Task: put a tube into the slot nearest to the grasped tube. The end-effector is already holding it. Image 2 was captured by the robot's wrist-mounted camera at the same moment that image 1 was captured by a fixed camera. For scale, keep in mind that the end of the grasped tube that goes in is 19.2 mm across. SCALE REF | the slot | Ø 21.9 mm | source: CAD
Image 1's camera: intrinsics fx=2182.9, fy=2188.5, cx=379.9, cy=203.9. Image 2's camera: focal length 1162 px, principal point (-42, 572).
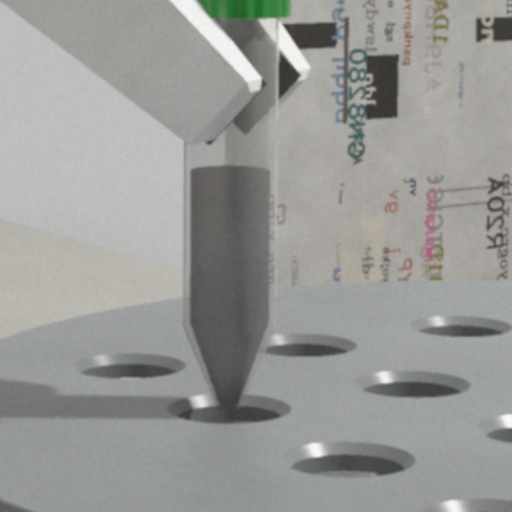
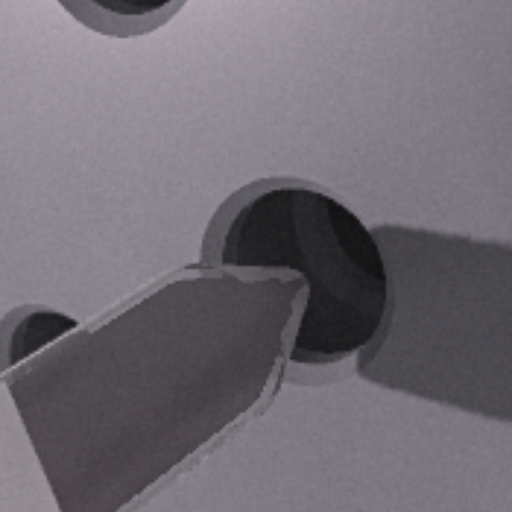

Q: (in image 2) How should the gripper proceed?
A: It's lined up and straight, so push it straight in.
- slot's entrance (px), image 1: (229, 408)
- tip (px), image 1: (228, 407)
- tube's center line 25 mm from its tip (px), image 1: (229, 289)
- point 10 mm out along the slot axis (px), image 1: (229, 361)
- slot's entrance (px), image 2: (291, 285)
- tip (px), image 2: (291, 287)
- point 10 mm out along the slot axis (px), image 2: (244, 319)
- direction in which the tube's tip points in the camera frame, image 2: [0.69, -0.51, 0.52]
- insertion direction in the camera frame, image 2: [0.69, -0.51, 0.52]
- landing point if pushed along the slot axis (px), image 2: (292, 287)
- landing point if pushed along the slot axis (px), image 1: (228, 408)
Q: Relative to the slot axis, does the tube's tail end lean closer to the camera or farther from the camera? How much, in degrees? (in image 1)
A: 0°
